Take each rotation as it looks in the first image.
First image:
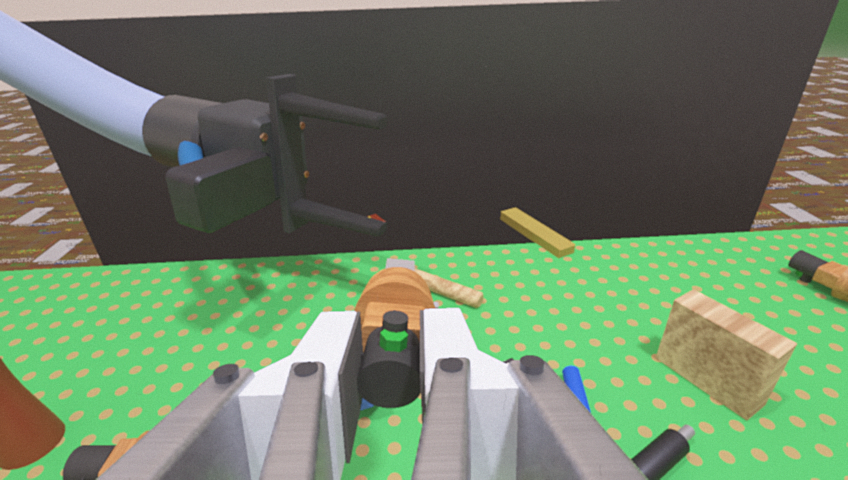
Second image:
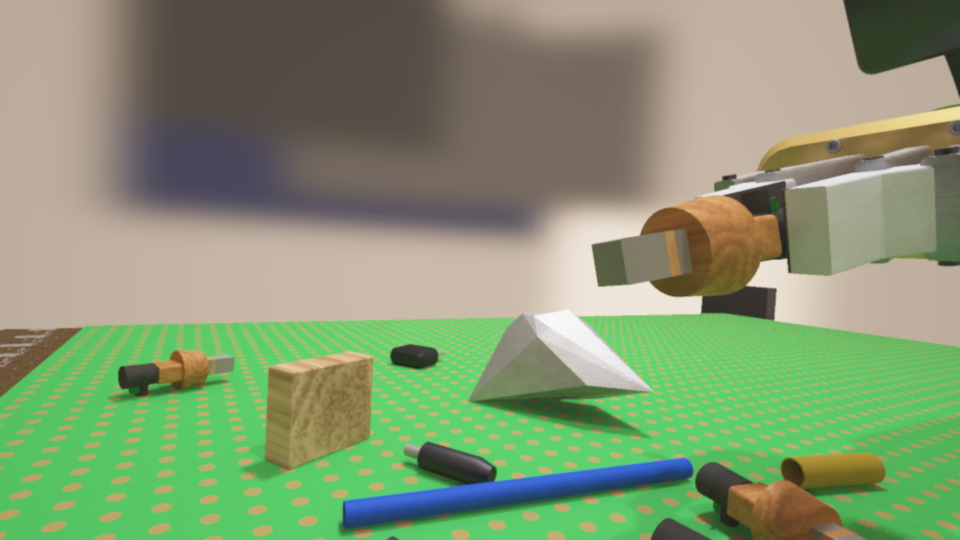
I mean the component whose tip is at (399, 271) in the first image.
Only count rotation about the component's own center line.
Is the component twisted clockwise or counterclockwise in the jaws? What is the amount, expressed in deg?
7.4 deg clockwise
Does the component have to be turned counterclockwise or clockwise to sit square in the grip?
counterclockwise
